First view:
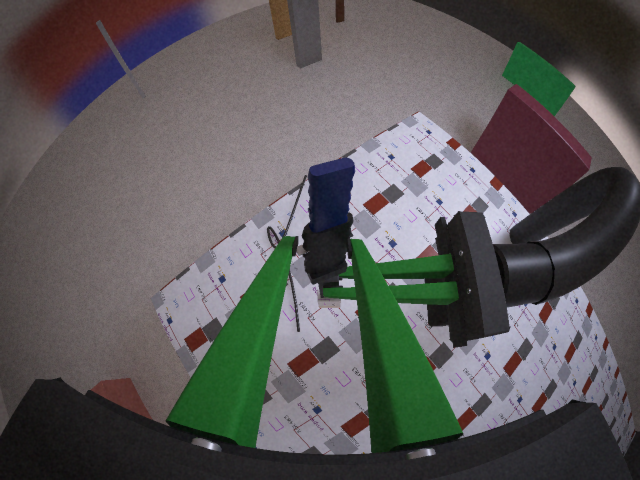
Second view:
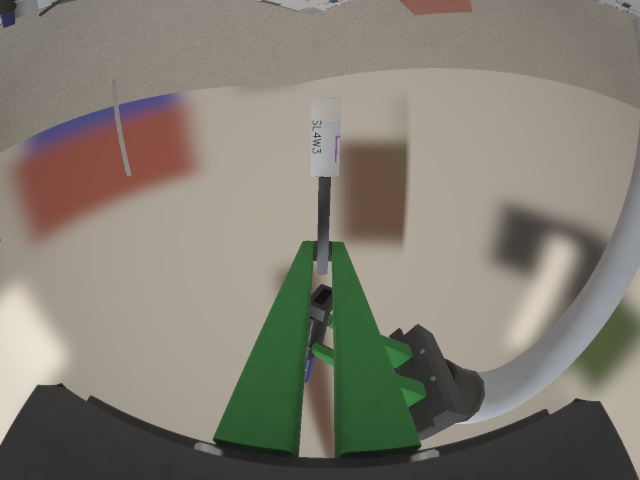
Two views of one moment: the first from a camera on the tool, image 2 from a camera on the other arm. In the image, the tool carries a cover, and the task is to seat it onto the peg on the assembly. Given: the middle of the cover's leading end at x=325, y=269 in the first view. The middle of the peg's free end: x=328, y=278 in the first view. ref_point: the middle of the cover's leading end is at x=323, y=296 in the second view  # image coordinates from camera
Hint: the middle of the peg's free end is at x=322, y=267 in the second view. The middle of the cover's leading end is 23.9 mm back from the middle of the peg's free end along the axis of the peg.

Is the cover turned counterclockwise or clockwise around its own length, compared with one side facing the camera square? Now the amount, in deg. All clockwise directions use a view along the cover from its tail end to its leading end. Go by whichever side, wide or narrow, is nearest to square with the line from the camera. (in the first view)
counterclockwise, 28°

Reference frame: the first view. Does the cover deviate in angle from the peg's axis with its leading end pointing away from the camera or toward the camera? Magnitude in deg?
toward, 7°

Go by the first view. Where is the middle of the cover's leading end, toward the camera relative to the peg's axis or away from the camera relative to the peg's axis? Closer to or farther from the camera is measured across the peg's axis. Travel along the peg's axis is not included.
toward

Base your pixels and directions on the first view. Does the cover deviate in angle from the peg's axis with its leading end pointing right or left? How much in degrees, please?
left, 4°

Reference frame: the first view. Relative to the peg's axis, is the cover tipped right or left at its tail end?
right

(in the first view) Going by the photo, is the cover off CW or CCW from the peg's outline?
It's off 24° CCW.

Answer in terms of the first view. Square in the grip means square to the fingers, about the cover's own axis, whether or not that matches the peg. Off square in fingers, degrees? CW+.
-26°

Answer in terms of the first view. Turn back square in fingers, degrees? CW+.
+26°

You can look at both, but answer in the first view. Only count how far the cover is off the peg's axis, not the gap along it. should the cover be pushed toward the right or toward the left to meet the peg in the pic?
toward the right
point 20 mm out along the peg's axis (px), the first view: x=328, y=269
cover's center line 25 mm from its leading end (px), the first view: x=326, y=250
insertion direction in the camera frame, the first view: [0.04, 0.44, 0.90]
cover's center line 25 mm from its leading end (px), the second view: x=318, y=323
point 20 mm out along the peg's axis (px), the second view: x=321, y=293
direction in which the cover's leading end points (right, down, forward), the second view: [0.14, -0.90, -0.41]
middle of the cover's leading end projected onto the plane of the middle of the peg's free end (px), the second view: x=324, y=265
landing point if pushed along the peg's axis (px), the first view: x=326, y=279
